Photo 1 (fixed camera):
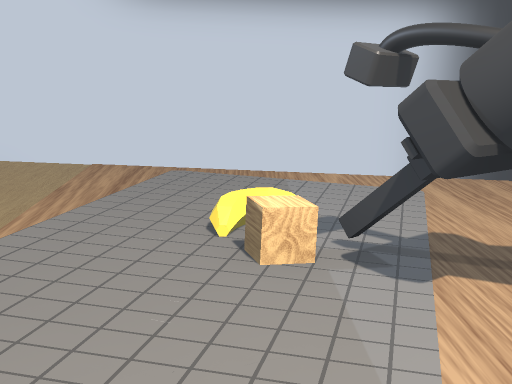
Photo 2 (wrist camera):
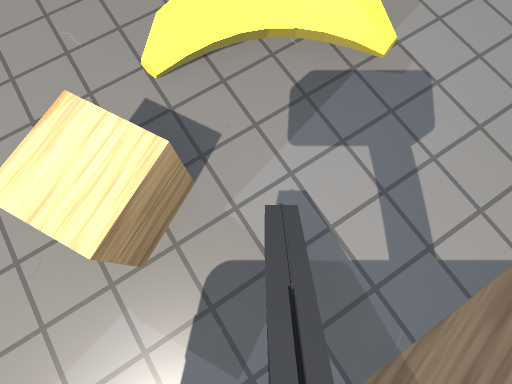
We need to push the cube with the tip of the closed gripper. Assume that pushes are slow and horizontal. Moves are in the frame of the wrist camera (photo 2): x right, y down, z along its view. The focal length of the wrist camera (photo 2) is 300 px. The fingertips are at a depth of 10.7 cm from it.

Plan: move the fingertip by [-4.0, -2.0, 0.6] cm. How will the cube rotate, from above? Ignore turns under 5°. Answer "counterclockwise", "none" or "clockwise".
counterclockwise
